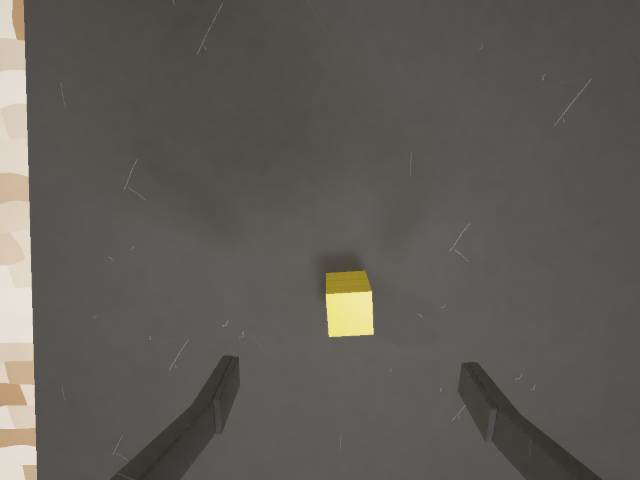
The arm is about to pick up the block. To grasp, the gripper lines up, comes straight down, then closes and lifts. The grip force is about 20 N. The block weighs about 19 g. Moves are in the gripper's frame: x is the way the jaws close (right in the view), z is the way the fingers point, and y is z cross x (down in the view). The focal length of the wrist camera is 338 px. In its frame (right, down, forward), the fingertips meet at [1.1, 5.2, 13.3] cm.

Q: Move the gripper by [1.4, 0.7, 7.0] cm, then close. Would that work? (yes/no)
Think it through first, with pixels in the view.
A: Open fingertips: [293, 307] and [437, 311]
Their height above the table: 1.5 cm
Way in: clear.
The fingers overlap it by 1.8 cm from their tips.
Width at the pads: 2.4 cm
Once gripped, the pads press on it head-on.
Weight: about 19 g
Center of mass: [348, 301], 0.6 cm horizontally from the middle of where it's gripped
The pads can hold that.
Answer: yes

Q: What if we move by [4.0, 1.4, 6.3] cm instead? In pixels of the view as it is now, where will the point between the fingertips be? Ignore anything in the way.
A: [409, 327]

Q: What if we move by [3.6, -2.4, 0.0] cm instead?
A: [448, 321]

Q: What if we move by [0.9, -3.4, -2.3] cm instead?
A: [386, 325]

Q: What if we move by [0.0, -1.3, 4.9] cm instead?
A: [344, 292]

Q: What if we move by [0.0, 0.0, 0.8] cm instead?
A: [347, 361]

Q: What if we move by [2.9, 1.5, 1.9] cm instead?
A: [408, 378]

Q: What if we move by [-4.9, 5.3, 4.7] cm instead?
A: [253, 400]

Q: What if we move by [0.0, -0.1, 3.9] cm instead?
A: [344, 323]
